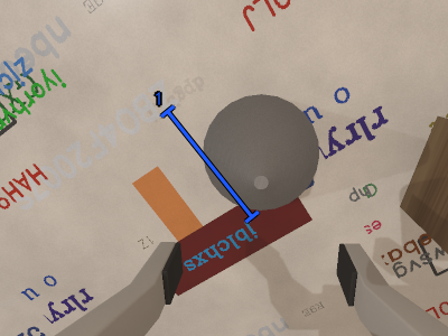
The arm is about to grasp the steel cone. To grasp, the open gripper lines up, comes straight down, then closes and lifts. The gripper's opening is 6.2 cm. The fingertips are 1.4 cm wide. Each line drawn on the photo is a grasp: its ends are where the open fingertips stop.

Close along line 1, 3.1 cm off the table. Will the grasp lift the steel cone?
No.
